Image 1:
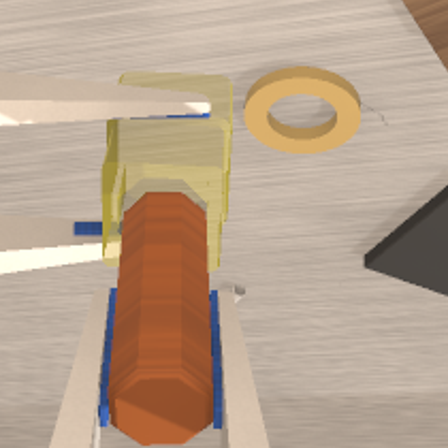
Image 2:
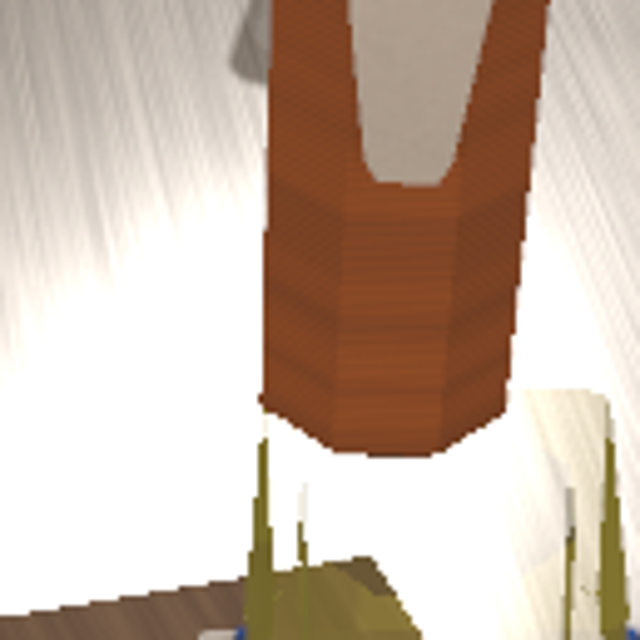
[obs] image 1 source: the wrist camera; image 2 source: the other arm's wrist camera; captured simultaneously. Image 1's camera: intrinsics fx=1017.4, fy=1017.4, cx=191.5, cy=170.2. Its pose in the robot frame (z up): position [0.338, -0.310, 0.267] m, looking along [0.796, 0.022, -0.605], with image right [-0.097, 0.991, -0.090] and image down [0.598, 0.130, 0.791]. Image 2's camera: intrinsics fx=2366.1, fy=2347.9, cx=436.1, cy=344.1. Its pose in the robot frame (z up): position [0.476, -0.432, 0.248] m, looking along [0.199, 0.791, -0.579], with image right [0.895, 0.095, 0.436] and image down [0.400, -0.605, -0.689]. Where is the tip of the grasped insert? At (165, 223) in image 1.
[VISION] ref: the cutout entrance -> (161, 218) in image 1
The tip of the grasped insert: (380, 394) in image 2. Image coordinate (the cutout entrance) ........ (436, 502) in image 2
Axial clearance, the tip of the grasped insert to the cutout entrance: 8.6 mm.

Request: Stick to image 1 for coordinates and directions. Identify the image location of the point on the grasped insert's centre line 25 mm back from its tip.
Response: (163, 301)
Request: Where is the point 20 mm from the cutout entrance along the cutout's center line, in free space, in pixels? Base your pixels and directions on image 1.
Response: (155, 269)
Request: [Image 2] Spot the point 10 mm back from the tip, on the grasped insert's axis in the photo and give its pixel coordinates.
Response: (389, 269)
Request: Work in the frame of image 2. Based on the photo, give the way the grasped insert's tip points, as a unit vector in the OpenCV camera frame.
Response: [-0.07, 0.82, 0.57]
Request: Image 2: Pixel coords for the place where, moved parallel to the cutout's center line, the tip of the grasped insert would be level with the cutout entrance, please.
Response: (382, 490)
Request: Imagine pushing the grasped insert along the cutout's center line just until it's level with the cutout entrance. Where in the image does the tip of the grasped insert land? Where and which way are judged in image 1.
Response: (168, 202)
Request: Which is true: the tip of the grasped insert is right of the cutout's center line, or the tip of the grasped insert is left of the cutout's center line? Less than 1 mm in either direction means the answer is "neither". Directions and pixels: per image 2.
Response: Left
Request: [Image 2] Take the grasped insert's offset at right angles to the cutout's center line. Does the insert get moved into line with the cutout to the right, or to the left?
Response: right
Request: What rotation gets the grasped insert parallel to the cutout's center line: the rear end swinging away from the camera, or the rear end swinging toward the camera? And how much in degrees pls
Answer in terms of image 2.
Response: Toward, 2.8°
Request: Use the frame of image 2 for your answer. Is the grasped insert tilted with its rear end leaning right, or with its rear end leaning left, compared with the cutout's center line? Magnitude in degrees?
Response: Right, 3.9°
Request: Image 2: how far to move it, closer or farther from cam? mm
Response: closer, 1.2 mm
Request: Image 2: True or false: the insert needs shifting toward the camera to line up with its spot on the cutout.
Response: True
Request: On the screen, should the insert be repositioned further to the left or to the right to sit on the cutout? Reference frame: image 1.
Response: It should be repositioned further to the left.
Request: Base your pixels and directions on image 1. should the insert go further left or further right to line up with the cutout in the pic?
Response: further left
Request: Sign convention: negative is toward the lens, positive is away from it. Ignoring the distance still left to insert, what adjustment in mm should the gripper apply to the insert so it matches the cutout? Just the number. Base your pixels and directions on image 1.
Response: 3.8
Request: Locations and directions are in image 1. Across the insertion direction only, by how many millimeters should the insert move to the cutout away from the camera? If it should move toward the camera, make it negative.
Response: +3.8 mm
